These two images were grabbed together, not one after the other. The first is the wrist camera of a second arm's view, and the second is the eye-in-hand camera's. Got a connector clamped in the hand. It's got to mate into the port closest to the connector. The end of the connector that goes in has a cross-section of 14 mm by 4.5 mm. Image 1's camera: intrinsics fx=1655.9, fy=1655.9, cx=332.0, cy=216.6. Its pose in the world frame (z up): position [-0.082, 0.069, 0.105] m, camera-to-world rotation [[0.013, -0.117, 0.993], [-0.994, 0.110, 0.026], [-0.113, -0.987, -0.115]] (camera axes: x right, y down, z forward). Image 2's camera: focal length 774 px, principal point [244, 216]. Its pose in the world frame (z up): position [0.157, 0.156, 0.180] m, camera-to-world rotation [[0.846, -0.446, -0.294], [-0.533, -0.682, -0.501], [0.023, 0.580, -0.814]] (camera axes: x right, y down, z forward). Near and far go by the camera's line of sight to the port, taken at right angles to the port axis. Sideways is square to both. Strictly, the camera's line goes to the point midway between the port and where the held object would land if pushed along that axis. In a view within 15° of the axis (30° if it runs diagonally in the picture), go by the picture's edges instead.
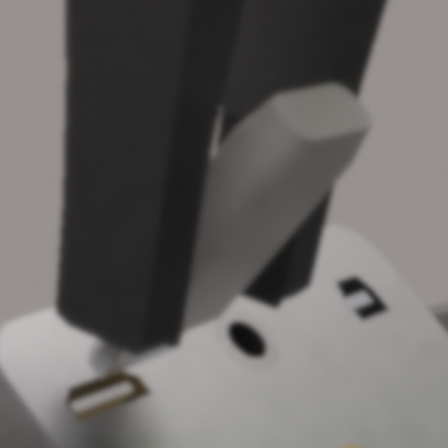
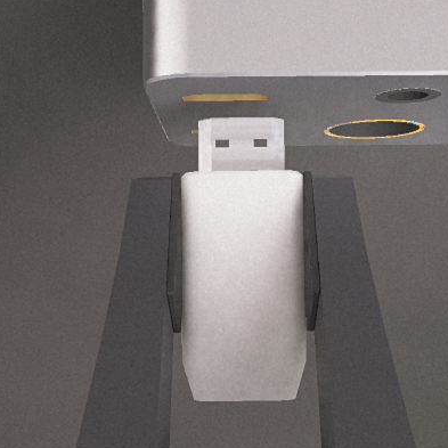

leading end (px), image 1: [124, 352]
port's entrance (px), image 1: [105, 392]
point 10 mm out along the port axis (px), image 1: [145, 344]
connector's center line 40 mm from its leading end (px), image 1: [299, 141]
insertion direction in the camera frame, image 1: [-0.57, 0.65, 0.50]
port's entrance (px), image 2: [225, 97]
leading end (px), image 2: [241, 119]
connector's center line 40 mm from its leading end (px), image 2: [244, 365]
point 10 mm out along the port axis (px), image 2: [226, 156]
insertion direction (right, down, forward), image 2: [-0.01, -1.00, 0.07]
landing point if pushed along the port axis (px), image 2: [240, 93]
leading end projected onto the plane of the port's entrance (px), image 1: [107, 373]
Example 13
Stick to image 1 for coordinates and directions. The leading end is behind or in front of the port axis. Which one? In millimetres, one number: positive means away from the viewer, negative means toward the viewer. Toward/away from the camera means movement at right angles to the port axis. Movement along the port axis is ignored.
3.2
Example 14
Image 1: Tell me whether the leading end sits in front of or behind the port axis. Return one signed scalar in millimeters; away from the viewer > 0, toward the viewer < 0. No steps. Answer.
3.2
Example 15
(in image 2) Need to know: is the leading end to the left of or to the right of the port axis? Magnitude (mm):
right, 2.6 mm
